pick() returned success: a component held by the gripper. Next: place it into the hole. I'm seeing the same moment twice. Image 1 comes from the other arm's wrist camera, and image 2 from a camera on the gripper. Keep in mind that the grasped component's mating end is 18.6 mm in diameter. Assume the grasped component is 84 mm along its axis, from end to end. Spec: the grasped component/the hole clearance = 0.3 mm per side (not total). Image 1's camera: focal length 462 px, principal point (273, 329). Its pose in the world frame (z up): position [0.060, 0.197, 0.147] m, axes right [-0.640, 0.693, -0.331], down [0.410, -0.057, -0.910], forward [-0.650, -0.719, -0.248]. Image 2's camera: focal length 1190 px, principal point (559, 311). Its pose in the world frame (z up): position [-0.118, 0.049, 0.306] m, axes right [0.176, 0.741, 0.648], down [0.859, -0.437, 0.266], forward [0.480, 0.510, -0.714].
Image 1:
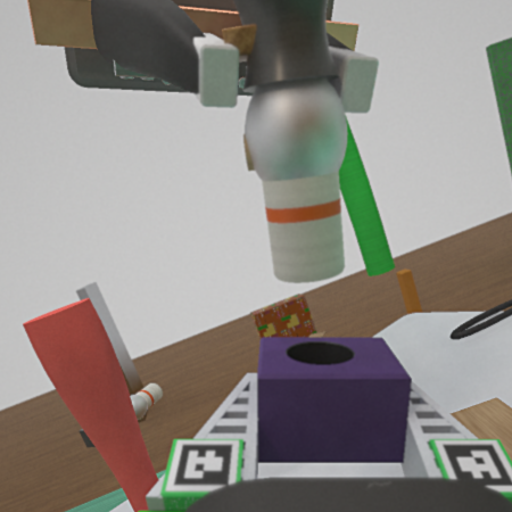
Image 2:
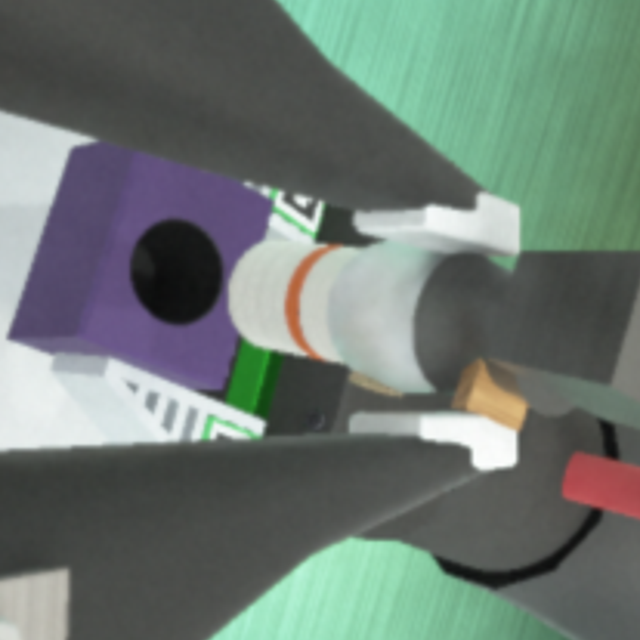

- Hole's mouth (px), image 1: (319, 352)
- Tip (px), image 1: (309, 272)
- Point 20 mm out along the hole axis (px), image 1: (322, 283)
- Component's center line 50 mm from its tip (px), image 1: (287, 55)
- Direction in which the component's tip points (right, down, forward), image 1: [0.13, 0.92, 0.38]
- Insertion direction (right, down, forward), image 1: [0.00, 0.95, 0.30]
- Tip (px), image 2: (270, 293)
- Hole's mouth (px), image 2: (178, 272)
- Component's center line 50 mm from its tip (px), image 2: (492, 328)
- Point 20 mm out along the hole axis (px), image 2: (245, 265)
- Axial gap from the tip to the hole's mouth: 24 mm
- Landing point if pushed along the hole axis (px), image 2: (190, 298)
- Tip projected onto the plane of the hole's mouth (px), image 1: (307, 357)
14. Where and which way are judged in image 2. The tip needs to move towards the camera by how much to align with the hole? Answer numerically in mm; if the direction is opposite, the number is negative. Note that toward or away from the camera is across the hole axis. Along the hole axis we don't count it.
2
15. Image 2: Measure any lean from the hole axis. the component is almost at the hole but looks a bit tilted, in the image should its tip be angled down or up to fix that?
its tip should be angled down.
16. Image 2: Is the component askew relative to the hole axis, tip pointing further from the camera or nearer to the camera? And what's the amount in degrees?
Nearer, 1°
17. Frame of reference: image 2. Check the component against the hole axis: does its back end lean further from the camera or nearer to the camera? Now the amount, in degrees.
Further, 1°
